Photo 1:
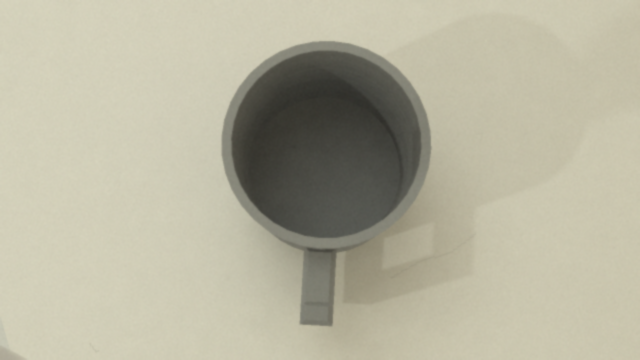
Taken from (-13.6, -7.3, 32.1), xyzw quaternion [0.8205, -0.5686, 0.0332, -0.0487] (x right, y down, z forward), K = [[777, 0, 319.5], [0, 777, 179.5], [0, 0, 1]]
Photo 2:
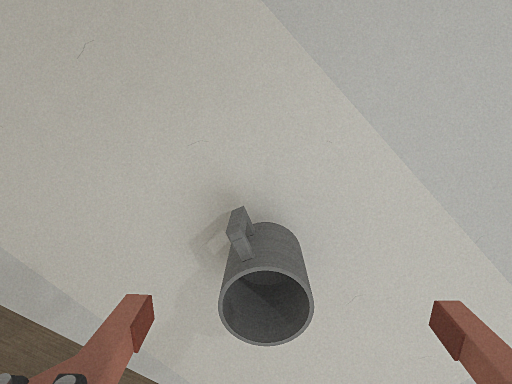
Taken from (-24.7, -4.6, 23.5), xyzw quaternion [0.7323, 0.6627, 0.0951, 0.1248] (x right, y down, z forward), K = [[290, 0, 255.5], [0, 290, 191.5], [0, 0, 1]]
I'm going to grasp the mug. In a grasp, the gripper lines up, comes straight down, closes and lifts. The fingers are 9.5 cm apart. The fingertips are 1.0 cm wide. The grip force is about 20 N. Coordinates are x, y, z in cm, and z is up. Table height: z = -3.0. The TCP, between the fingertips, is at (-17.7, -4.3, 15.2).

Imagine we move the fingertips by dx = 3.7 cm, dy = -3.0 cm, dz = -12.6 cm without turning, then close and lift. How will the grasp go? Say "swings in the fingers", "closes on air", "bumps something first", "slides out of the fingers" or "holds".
holds

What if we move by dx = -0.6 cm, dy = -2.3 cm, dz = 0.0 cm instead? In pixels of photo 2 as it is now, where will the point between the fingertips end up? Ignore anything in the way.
(223, 300)

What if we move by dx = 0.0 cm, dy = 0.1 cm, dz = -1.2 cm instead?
(289, 287)
